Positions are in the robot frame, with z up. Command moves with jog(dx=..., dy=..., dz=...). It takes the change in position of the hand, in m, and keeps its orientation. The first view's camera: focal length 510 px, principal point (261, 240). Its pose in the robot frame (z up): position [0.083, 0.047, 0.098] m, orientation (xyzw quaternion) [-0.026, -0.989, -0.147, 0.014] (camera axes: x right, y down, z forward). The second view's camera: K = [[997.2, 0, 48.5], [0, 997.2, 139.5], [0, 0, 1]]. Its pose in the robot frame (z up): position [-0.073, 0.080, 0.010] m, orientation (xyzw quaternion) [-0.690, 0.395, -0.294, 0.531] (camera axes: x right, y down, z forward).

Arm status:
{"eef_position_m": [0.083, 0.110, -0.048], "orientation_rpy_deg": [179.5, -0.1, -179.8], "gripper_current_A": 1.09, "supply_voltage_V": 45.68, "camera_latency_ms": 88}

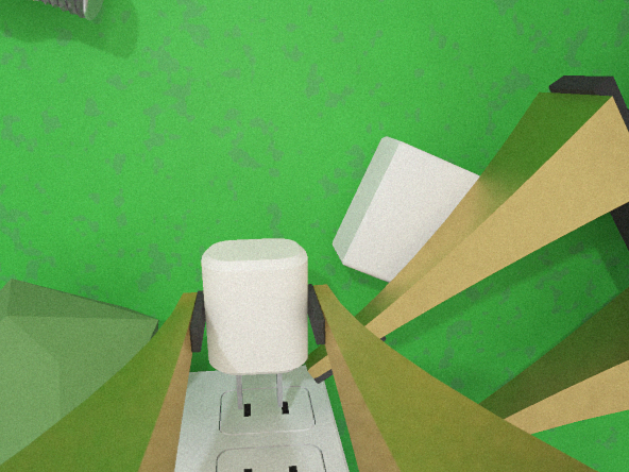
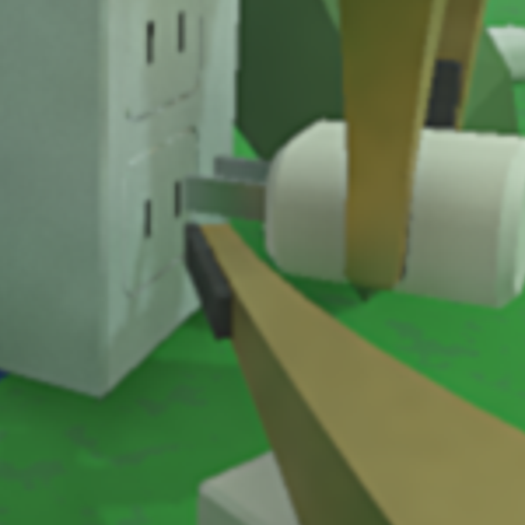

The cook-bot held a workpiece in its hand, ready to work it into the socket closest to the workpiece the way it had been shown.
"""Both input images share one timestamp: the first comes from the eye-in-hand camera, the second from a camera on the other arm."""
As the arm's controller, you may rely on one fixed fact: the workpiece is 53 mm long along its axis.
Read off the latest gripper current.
1.09 A

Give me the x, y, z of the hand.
[0.083, 0.110, -0.048]
